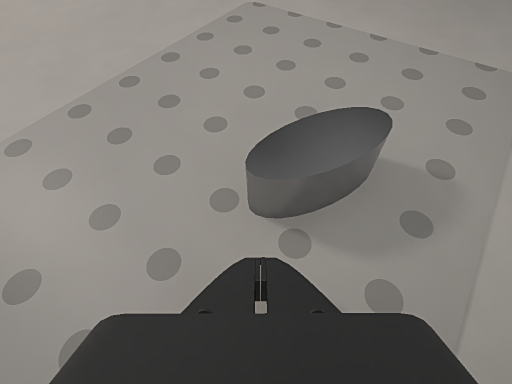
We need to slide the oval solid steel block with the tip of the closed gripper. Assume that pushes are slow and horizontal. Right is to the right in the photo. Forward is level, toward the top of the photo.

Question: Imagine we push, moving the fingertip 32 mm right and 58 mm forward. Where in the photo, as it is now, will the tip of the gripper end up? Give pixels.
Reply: (311, 177)

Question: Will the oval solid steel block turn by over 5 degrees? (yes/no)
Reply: yes
